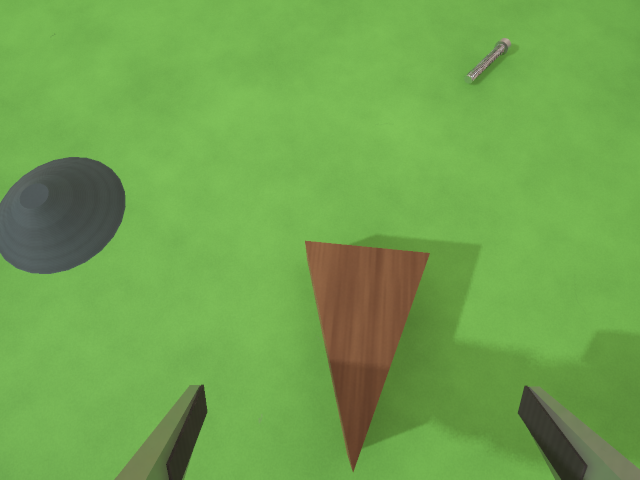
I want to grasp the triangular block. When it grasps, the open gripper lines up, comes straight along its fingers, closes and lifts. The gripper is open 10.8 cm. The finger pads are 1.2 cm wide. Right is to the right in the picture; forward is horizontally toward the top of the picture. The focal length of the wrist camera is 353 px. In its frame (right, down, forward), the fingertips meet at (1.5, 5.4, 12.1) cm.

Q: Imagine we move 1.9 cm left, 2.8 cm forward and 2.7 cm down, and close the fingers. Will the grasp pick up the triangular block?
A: Yes.
